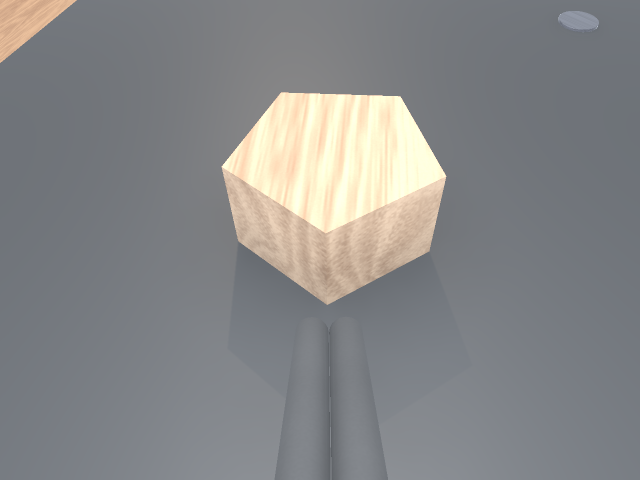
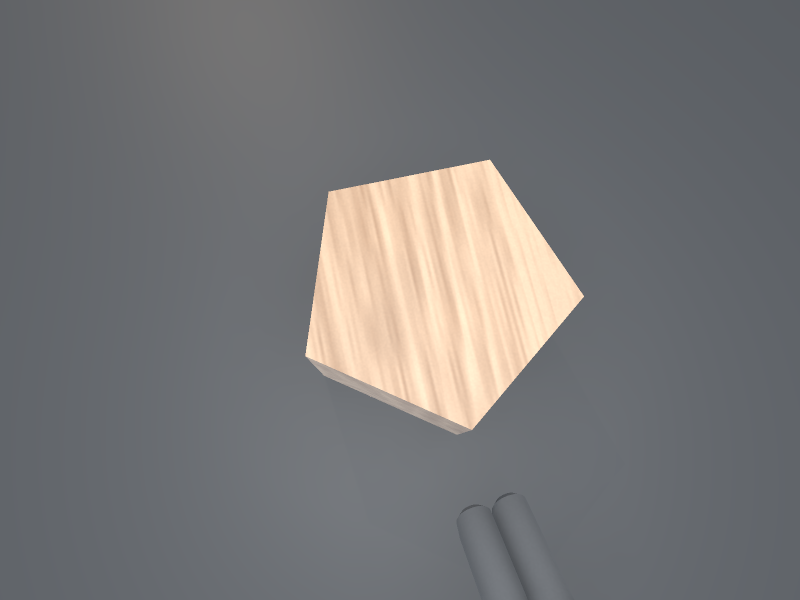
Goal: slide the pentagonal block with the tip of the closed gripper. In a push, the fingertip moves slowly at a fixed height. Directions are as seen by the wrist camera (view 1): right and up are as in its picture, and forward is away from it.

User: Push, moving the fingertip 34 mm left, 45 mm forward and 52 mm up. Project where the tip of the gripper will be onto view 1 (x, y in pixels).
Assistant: (244, 195)

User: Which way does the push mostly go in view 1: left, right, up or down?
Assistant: up

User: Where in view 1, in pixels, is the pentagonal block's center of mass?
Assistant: (334, 188)

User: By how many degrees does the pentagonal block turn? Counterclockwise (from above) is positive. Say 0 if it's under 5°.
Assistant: -17

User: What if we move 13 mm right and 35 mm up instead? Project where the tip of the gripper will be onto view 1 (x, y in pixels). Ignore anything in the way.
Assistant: (369, 237)

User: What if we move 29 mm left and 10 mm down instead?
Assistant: (240, 372)

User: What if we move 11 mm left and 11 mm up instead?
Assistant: (296, 308)

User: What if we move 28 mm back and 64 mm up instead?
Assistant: (330, 128)

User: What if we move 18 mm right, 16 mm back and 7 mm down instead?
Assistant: (390, 377)

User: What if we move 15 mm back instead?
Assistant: (329, 352)
